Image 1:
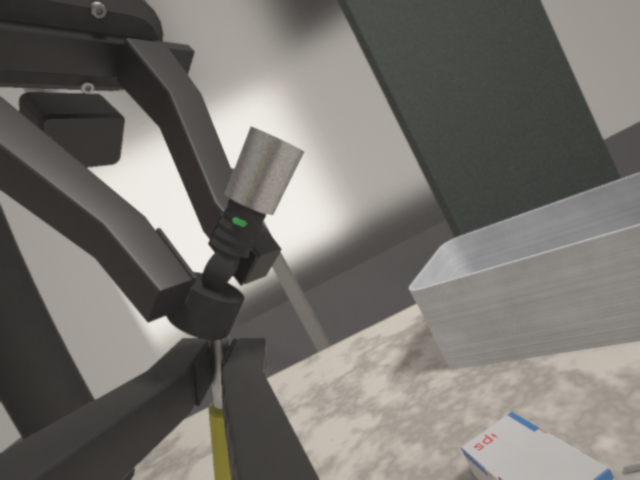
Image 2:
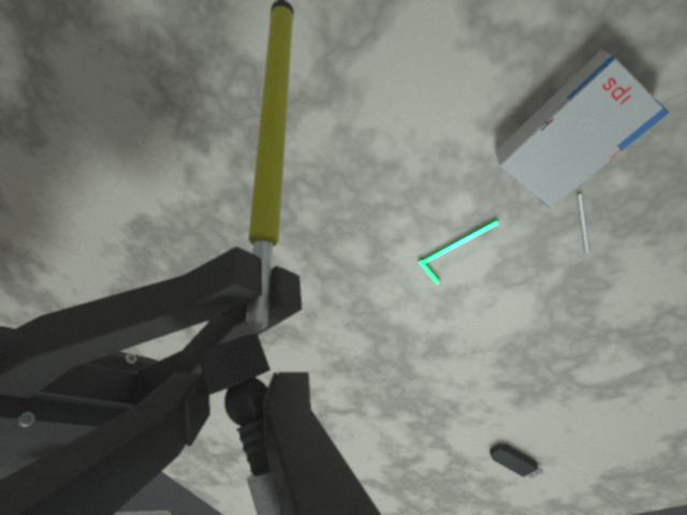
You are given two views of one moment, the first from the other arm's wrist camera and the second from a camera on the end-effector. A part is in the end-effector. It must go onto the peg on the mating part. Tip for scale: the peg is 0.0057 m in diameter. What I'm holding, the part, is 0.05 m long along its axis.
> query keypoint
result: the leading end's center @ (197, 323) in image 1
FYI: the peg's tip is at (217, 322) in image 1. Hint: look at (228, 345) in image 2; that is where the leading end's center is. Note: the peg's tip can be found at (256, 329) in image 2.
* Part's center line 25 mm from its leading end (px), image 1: (236, 234)
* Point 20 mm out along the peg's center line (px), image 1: (212, 252)
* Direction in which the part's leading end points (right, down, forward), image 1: [-0.42, 0.90, 0.12]
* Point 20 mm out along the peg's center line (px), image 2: (250, 406)
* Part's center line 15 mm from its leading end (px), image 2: (246, 398)
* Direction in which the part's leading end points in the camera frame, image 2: [-0.38, -0.90, 0.20]
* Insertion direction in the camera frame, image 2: [-0.01, -0.89, 0.46]
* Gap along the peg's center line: 3.7 mm
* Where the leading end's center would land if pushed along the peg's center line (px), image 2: (229, 332)
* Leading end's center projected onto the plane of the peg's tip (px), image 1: (198, 336)
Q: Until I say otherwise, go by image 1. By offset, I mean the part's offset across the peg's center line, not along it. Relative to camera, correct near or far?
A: Far
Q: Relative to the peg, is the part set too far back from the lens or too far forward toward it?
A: Too far forward toward the lens, 6.2 mm.
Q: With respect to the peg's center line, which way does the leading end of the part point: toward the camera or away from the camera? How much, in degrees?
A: Toward, 1 degree
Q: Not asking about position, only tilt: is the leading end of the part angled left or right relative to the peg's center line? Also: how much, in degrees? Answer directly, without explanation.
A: Left, 26 degrees
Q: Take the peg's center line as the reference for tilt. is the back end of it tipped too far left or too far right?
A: right
